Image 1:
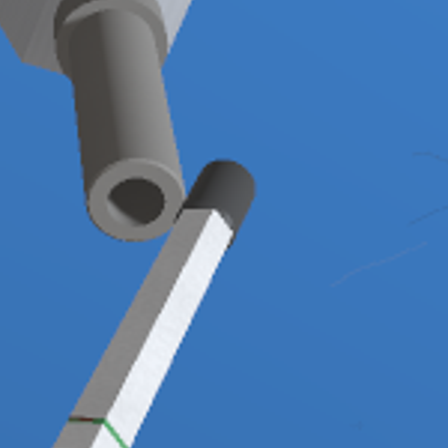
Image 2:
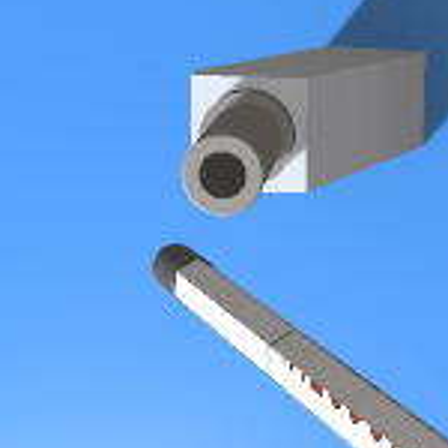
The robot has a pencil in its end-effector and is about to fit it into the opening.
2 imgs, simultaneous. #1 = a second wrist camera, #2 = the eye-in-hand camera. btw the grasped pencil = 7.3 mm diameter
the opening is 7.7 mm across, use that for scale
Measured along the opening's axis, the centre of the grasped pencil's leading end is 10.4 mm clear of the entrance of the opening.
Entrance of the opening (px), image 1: (135, 202)
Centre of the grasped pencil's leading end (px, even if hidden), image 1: (228, 182)
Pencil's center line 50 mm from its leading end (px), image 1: (123, 386)
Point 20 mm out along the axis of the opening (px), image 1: (149, 292)
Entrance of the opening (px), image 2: (222, 175)
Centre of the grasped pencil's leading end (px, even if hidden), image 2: (174, 265)
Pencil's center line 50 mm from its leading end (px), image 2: (266, 337)
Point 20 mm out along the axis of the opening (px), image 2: (209, 195)
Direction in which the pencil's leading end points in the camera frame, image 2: [-0.41, -0.21, 0.89]
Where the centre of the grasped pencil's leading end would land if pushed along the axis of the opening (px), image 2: (182, 252)
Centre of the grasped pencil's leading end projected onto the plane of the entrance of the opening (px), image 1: (217, 139)
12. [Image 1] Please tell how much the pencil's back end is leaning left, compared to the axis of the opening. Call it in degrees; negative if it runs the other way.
18
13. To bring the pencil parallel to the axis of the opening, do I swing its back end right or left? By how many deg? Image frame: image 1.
Right, 18°
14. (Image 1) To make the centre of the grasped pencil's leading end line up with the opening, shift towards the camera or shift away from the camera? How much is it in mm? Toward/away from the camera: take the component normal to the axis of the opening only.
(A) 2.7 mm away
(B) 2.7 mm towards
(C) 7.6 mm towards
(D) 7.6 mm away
D
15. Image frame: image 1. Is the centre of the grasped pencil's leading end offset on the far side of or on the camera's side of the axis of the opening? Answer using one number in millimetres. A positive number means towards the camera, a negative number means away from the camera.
7.6
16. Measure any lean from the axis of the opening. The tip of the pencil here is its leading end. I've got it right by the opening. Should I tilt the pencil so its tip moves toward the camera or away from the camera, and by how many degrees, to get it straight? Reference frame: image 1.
Tip toward the camera, 11°
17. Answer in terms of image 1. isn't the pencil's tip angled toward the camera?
no
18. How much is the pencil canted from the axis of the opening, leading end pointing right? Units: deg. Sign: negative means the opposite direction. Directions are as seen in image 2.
-21
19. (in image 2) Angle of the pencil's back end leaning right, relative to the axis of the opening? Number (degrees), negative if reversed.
21
